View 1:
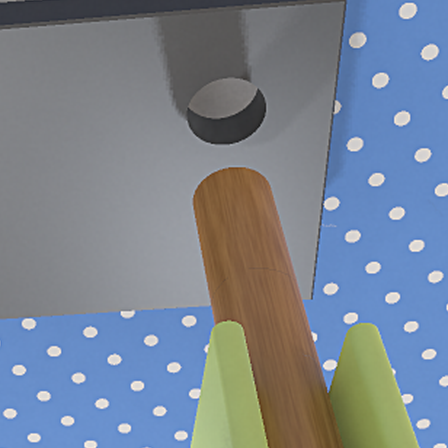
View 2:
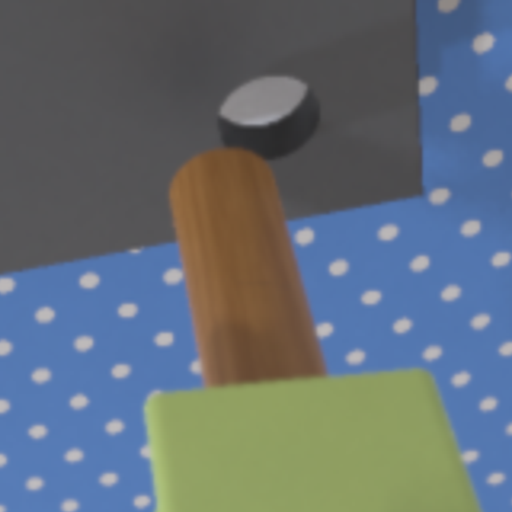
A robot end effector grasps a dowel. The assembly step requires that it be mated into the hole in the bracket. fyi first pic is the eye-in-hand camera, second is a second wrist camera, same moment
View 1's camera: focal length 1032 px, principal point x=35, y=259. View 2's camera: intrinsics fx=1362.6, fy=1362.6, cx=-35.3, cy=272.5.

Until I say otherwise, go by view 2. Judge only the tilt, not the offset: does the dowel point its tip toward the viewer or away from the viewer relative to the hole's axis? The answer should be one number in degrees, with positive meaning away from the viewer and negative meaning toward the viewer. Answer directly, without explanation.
0.0
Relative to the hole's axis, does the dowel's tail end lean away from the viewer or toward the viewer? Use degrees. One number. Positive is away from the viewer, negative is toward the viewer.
0.0
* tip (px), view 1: x=232, y=198
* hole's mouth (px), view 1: x=226, y=112
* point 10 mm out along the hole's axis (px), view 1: x=236, y=152
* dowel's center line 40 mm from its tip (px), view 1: x=283, y=422
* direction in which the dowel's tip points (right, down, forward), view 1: [0.00, -0.66, 0.75]
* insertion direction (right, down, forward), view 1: [0.00, -0.66, 0.75]
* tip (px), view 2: x=222, y=190
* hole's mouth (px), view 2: x=268, y=119
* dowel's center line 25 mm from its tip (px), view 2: x=260, y=358
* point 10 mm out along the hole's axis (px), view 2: x=284, y=174
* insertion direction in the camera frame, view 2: [0.00, -0.66, 0.75]
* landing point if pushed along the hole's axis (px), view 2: x=207, y=127
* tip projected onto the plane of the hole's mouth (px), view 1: x=221, y=151
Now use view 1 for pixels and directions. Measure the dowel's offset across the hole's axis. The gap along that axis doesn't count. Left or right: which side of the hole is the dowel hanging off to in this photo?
left
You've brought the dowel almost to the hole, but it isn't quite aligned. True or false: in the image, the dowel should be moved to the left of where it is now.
False
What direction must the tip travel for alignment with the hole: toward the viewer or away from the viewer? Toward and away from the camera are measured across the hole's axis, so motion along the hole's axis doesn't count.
toward
